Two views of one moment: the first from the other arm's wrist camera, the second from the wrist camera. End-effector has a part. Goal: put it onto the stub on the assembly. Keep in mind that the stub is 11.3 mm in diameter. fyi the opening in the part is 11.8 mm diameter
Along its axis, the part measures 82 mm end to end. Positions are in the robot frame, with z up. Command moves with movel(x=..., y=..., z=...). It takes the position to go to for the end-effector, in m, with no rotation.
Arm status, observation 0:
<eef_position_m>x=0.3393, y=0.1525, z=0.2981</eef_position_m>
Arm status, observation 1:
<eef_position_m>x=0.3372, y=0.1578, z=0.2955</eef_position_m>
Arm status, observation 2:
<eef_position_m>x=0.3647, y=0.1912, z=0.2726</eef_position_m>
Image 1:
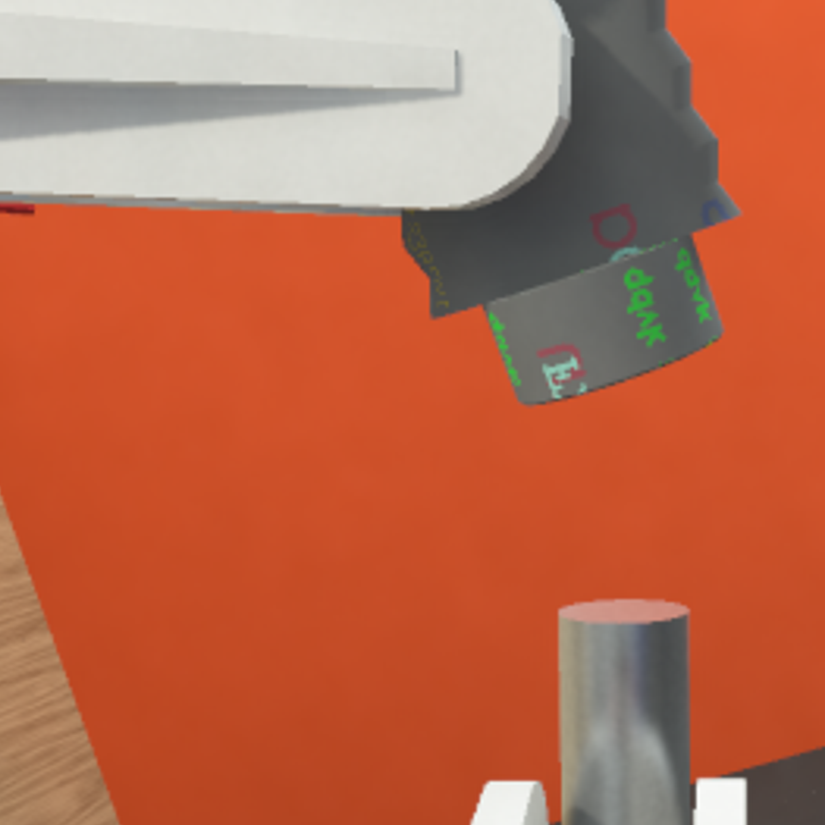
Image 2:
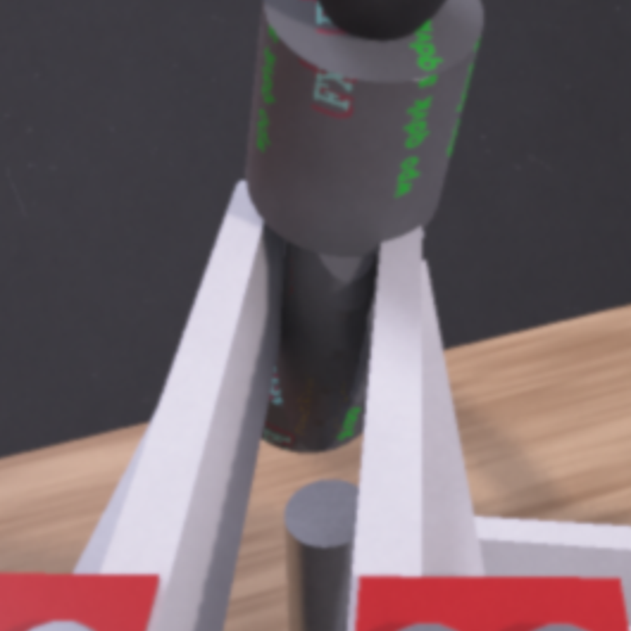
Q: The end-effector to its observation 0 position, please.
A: movel(x=0.3393, y=0.1525, z=0.2981)
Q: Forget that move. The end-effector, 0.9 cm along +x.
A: movel(x=0.3737, y=0.1912, z=0.2726)
